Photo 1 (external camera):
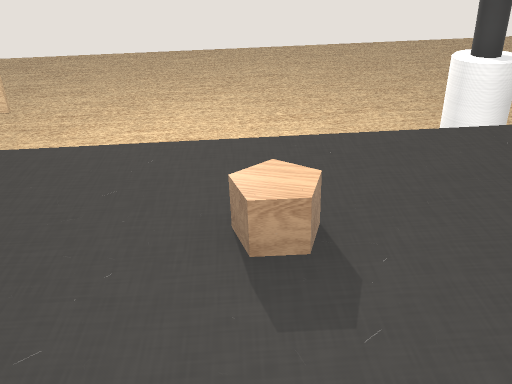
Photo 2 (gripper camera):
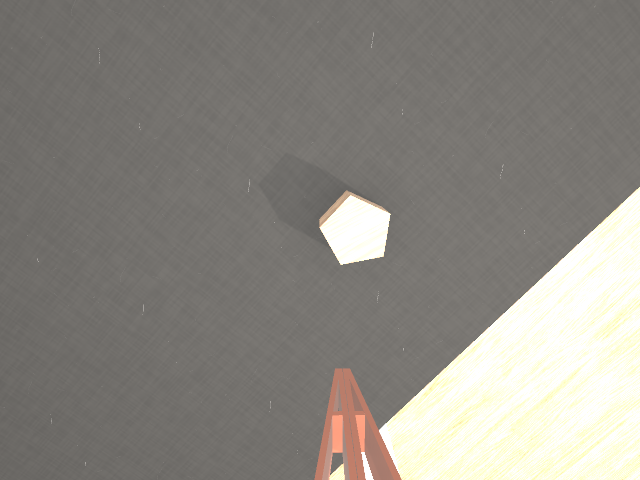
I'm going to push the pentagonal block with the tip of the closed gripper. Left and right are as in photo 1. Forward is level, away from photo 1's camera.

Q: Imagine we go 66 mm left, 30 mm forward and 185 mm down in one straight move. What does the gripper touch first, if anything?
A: Nothing
